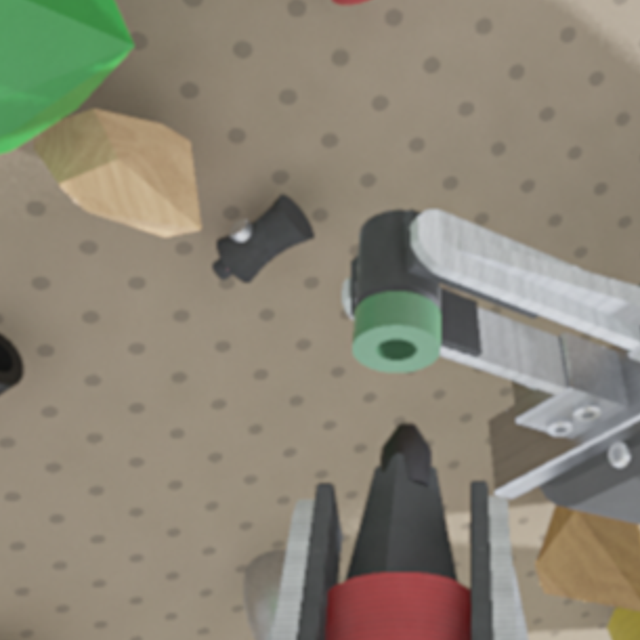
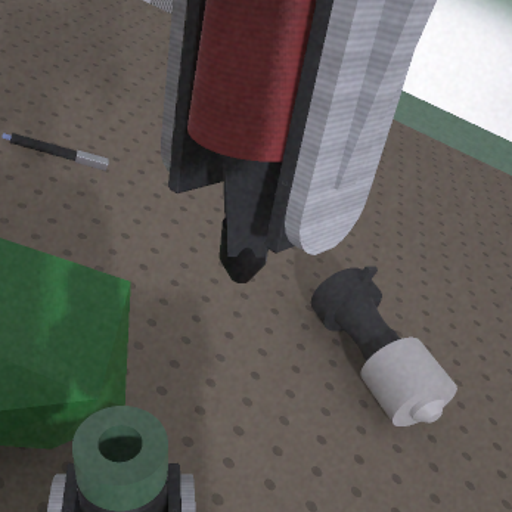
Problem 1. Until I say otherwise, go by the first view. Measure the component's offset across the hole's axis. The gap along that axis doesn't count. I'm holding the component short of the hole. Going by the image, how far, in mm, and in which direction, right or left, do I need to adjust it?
1.6 mm, left
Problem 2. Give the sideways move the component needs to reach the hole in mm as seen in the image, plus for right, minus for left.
-1.6 mm
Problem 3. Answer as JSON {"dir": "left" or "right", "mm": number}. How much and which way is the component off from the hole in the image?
{"dir": "right", "mm": 1.6}
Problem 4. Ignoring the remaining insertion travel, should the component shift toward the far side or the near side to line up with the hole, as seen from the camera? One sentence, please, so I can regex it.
It should shift toward the far side.
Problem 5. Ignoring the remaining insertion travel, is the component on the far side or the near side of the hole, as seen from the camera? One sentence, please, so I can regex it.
It is on the near side.
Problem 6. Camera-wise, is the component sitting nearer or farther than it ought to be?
nearer
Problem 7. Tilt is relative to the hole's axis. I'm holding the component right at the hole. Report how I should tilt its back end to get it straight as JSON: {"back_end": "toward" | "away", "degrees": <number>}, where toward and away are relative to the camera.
{"back_end": "away", "degrees": 3}
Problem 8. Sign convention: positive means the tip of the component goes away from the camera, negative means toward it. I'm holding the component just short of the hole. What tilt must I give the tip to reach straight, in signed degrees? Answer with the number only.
-3
